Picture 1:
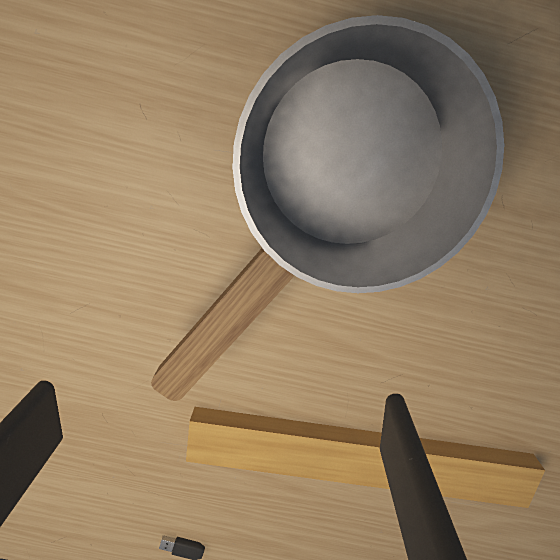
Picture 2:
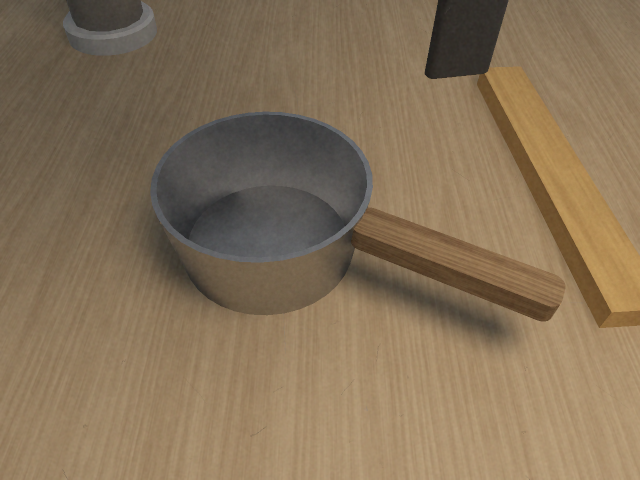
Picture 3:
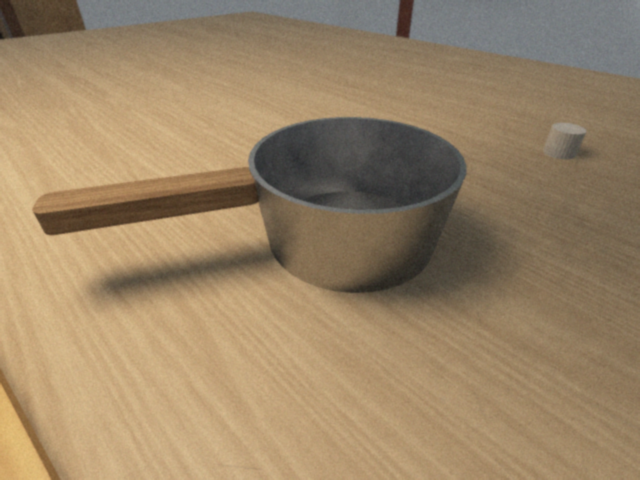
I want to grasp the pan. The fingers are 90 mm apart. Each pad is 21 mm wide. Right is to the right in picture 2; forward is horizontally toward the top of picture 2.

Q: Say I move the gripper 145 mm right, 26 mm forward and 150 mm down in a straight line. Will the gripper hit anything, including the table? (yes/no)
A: no
